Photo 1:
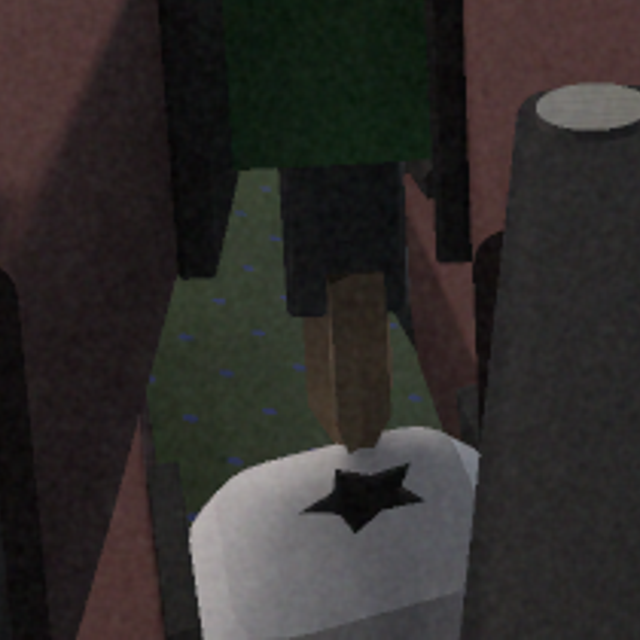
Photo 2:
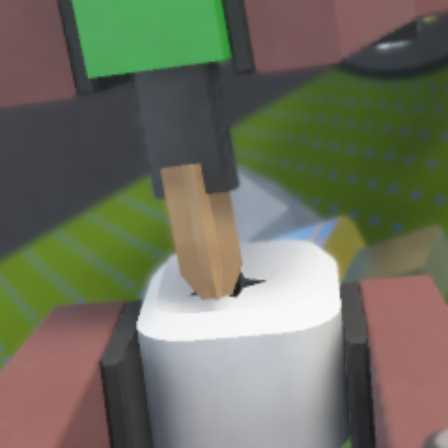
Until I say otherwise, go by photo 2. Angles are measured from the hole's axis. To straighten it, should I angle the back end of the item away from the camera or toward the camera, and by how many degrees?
Toward the camera, 5 degrees

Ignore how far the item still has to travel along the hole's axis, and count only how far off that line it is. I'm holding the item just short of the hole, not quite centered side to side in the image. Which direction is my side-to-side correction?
Rightward.

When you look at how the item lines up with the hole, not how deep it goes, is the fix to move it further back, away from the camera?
Yes

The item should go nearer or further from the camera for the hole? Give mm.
Further, 5 mm.

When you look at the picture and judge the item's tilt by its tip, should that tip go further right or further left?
The tip should go further left.

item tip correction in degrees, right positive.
-4
